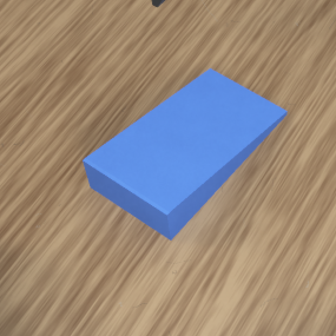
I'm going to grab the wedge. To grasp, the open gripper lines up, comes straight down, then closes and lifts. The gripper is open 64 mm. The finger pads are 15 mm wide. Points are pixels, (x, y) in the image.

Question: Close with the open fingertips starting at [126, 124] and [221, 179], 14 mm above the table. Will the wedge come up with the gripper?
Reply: Yes
